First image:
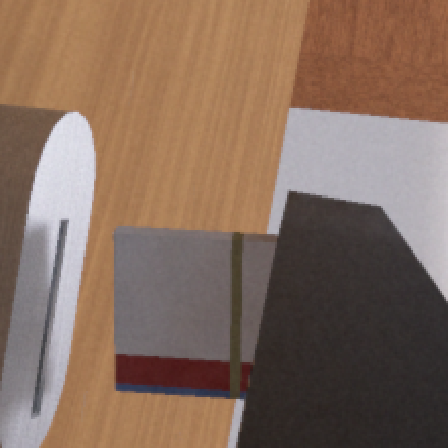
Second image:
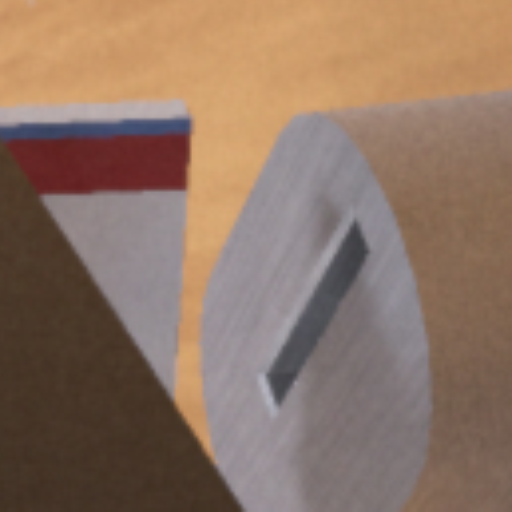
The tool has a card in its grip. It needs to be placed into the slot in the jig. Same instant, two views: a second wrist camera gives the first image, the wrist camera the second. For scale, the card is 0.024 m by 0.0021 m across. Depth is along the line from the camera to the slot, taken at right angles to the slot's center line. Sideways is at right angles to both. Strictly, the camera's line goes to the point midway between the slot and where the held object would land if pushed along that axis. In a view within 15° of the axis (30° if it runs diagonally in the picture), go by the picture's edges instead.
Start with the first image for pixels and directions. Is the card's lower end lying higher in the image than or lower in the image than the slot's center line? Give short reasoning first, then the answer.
Leading end at [115, 309], slot at [50, 316]
Gap along the axis ≈ 7.1 mm
Pushed straight in, it lands at [66, 302]
Its miss has a component of 16.5 px toward the top of the picture
Scale that way ≈ 7.84 px/mm
Offset = 16.5 / 7.84 = 2.1 mm
So: higher

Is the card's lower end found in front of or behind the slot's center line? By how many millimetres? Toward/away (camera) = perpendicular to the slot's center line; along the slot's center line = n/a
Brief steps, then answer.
The first image: leading end at [115, 309], slot at [50, 316]
The second image: leading end at [180, 256], slot at [309, 317]
Let g be the gap along the axis, d the offset away from the first image's camera, and s the offset downward in the first image
s ≈ -2.1 mm
In the first image it looks 8.6 mm out along the axis: 0.94 g + 0.33 d = 8.6
In the second image it looks -5.0 mm across the axis (down is positive): -0.96 d - 0.27 s = -5.0
Solving: g = 7.1 mm, d = 5.8 mm
So: behind, 5.8 mm

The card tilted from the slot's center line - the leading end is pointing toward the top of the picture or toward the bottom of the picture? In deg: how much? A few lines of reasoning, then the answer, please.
Leading end at [115, 309]
20 mm back along its center line: [259, 318]
If it were straight, that would be at [257, 329]
The difference has a component of 11.5 px toward the top of the picture
At about 7.85 px/mm, that's 11.5 / 7.85 = 1.5 mm
Its back end leans asin(1.5 / 20) = 4° that way, so its leading end points toward the bottom of the picture
So: down, 4°

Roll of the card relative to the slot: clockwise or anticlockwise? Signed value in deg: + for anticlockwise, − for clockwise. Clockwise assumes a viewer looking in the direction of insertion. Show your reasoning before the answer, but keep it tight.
Across its leading end, its midline runs from [114, 229] to [116, 386]
Matched to the slot, that would run from [122, 218] to [107, 402]
So it's rolled about 27° anticlockwise
So: 27

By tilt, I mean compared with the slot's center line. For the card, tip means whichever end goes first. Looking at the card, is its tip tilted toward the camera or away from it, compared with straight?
toward

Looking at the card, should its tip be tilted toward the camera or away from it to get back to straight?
away

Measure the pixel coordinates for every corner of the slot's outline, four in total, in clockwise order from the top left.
[61, 222], [67, 222], [38, 412], [31, 416]

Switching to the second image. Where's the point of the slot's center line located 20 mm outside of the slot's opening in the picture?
[30, 352]

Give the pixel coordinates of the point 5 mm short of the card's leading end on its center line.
[110, 259]

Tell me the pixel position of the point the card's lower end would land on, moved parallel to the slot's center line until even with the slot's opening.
[275, 244]
